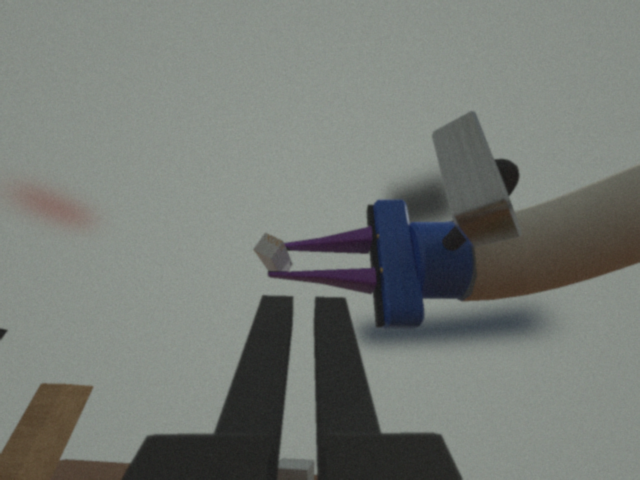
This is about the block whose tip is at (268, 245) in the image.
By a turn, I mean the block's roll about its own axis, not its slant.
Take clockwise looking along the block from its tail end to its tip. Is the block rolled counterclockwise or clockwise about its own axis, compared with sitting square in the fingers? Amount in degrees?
Counterclockwise, 27°
